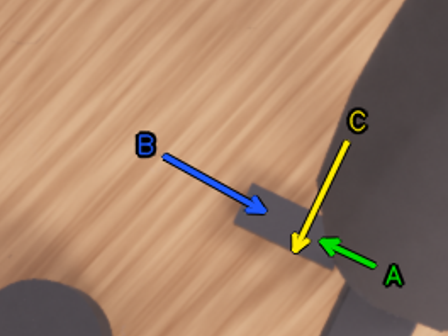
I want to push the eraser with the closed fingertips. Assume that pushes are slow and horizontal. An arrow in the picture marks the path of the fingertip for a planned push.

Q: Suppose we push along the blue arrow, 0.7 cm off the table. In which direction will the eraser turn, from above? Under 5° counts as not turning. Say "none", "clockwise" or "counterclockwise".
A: none
